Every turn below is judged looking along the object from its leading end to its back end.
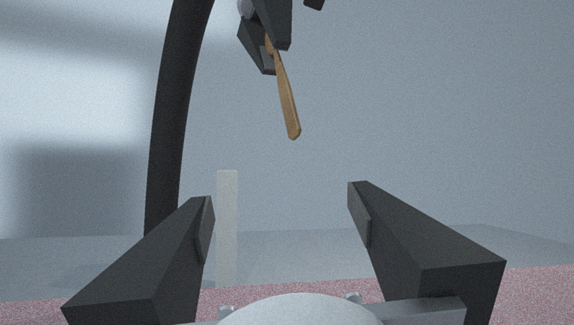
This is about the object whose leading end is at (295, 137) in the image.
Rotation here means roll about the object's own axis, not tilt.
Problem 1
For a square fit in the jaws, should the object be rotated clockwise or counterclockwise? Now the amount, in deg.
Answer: Counterclockwise, 14°
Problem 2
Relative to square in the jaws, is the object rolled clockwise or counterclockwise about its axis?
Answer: Clockwise
